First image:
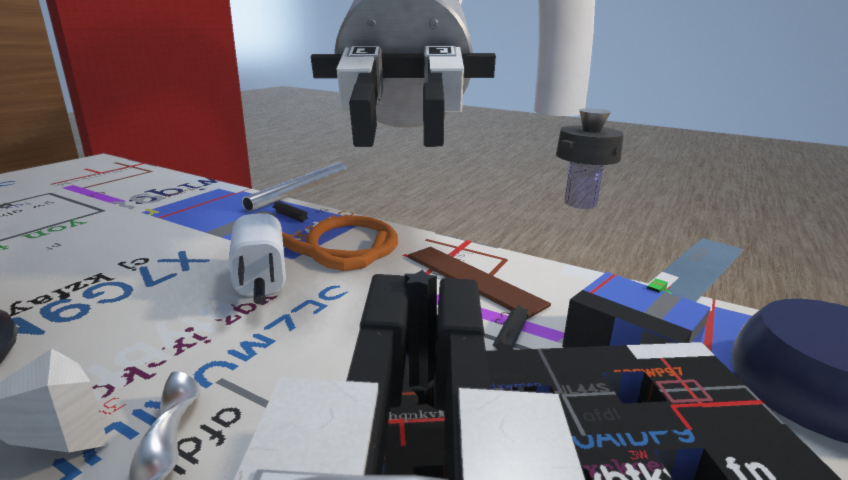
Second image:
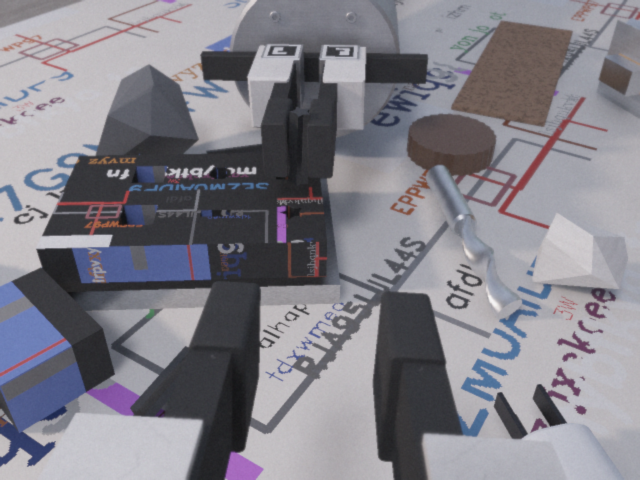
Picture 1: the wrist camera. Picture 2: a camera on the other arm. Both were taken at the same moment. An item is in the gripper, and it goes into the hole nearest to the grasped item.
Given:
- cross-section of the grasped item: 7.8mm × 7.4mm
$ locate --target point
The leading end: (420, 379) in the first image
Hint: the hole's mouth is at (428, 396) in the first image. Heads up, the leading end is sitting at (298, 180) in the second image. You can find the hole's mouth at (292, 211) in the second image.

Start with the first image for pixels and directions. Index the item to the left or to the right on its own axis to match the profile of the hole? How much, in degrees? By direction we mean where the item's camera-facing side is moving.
3 degrees left
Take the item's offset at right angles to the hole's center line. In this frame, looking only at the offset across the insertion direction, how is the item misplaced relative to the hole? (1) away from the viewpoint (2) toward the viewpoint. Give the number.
2
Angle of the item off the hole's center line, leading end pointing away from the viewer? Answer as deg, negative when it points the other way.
0
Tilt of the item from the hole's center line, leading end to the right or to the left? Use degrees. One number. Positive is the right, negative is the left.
+2
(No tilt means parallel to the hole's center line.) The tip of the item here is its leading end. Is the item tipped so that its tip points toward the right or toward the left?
Its tip points toward the right.
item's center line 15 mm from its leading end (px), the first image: (420, 329)
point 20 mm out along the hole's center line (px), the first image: (430, 334)
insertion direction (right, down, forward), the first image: [-0.02, 0.92, 0.40]
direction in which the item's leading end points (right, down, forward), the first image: [0.01, 0.92, 0.39]
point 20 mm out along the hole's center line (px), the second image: (291, 167)
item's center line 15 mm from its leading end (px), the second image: (299, 146)
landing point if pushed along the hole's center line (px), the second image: (298, 203)
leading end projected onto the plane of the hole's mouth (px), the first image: (420, 411)
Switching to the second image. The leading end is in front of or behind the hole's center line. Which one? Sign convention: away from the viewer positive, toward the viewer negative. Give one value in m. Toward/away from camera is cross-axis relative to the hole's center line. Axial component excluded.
+0.0058
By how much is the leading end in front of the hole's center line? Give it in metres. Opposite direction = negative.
-0.0058
